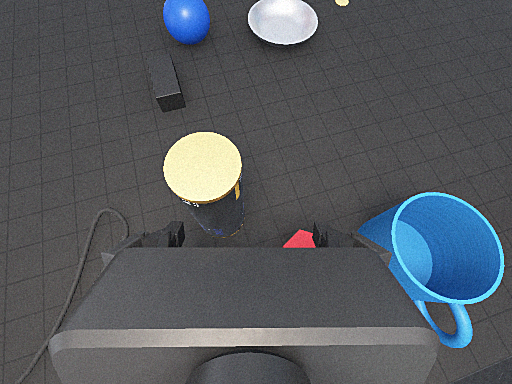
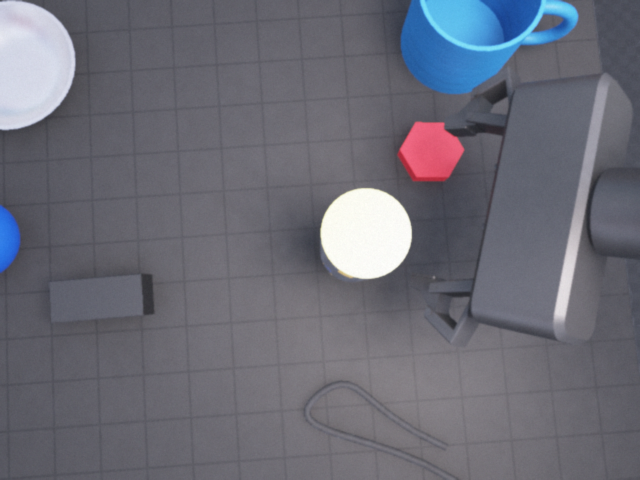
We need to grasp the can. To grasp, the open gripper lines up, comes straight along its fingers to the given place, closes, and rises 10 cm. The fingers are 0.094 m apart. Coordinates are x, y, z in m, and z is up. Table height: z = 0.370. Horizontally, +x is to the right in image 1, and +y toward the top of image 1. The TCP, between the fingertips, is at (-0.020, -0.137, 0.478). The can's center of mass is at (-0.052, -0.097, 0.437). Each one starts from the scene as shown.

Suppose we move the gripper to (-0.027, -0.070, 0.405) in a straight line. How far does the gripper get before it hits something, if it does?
About 0.022 m

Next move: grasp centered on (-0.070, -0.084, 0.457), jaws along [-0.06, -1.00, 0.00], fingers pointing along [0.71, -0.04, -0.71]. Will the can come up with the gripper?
No.

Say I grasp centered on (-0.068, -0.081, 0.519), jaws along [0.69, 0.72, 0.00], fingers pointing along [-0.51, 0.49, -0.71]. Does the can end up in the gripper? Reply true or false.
false

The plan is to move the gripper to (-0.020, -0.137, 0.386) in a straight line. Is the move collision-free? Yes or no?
No

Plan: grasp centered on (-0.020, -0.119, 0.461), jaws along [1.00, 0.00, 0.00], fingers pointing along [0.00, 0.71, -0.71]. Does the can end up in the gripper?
No

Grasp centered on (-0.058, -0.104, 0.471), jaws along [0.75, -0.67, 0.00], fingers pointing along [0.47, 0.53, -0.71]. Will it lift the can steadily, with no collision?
Yes

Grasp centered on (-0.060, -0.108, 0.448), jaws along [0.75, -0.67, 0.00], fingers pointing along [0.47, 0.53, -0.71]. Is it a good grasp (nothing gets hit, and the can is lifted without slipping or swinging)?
Yes.

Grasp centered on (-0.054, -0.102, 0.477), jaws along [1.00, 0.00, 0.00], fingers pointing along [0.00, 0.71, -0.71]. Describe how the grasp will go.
It's held firmly, and lifts cleanly.

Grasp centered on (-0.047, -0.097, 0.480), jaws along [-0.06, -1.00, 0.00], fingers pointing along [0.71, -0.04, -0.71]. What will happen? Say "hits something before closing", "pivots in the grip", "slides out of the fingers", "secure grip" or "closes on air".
secure grip

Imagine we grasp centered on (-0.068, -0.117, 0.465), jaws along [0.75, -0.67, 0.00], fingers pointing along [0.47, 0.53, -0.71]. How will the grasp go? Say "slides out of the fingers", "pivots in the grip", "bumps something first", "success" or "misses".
slides out of the fingers

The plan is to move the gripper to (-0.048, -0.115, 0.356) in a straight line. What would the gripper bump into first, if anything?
The hexagonal block

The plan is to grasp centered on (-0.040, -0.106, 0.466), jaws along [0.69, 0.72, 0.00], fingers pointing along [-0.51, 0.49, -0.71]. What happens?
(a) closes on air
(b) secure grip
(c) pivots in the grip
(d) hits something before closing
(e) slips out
b
